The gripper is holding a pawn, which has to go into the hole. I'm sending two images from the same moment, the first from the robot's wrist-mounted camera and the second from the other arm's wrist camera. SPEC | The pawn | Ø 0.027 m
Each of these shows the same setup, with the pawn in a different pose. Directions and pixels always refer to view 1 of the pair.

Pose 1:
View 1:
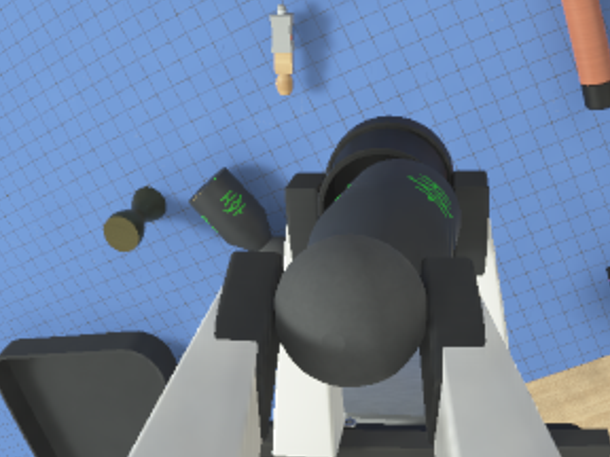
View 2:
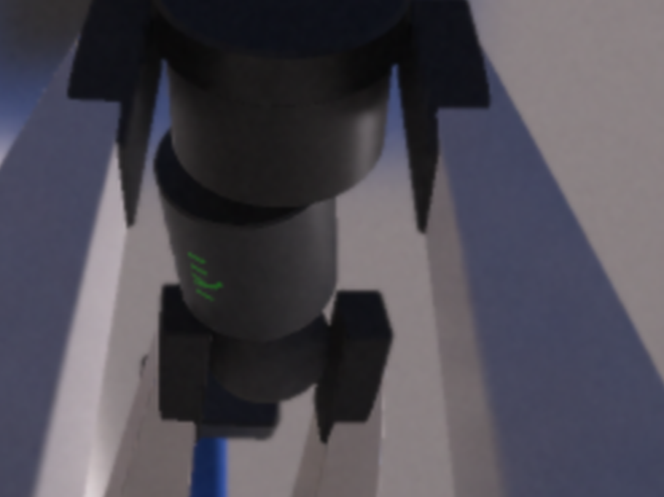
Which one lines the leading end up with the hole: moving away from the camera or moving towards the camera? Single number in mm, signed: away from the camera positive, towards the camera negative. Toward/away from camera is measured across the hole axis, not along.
+2
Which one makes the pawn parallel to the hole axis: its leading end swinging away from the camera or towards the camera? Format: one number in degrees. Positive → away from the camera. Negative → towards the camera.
-4
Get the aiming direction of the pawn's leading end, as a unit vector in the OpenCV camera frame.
[0.15, -0.22, 0.96]
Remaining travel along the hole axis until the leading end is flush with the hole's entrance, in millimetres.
6 mm

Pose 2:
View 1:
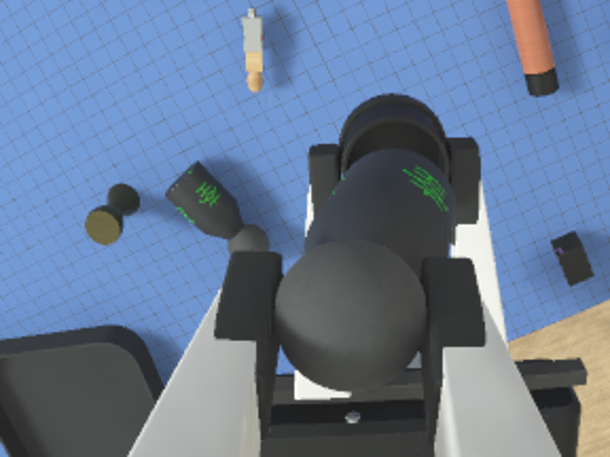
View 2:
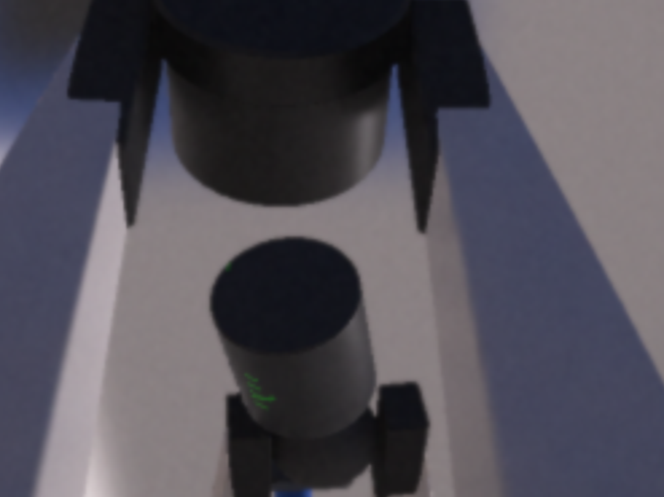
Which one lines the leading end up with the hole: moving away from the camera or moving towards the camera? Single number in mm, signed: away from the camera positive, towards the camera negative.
+4
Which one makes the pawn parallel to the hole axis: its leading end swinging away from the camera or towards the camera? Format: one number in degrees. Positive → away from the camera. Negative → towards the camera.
-2
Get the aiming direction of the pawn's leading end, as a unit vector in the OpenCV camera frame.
[0.13, -0.28, 0.95]
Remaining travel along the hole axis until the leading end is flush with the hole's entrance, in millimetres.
42 mm

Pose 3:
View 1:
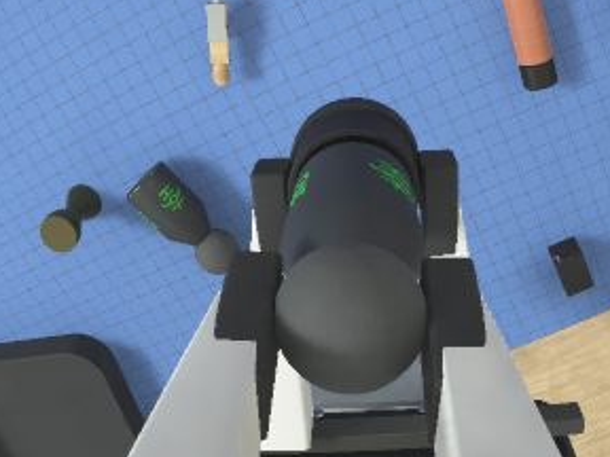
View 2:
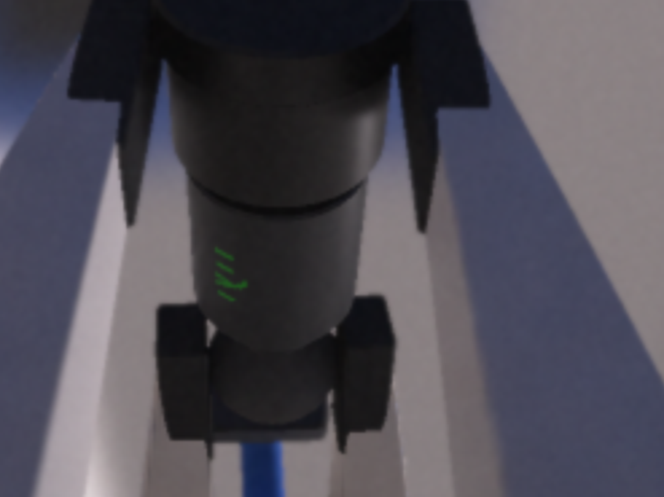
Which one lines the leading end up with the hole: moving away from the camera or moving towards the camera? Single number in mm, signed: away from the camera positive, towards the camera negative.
0
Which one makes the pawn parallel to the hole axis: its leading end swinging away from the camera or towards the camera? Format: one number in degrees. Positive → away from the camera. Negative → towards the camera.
0
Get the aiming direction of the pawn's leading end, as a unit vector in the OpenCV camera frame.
[-0.04, -0.32, 0.95]
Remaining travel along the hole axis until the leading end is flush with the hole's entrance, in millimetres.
4 mm

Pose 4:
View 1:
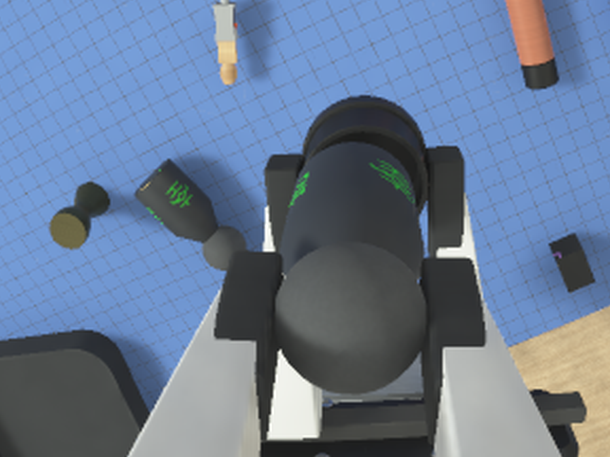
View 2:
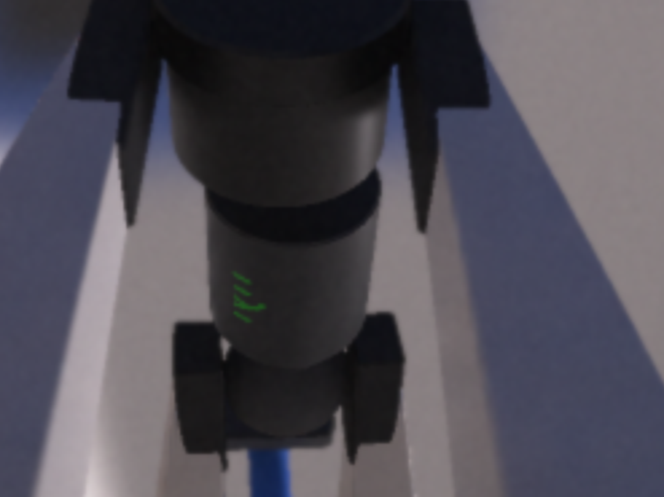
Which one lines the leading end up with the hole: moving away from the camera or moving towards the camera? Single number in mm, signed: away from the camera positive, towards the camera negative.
+1
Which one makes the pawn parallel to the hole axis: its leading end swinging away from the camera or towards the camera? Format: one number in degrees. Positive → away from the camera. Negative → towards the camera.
0
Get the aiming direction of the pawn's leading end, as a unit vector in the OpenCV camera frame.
[-0.04, -0.32, 0.95]
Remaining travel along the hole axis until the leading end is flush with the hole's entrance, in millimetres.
11 mm
